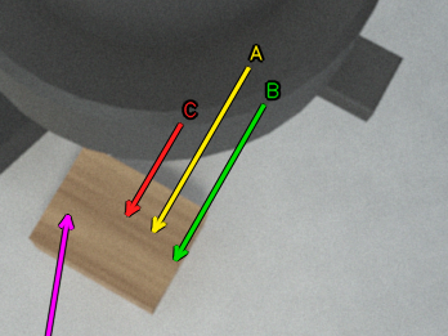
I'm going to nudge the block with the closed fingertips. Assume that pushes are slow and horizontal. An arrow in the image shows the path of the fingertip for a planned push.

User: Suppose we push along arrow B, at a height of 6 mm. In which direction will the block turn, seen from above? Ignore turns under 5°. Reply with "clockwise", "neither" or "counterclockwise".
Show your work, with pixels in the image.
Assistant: The push goes from (263, 105) to (176, 258).
In the image, it goes mostly down.
The center of mass is at (120, 230).
The push's line passes right of the center of mass.
Pushing down, right of the center of mass, turns it clockwise.
Answer: clockwise
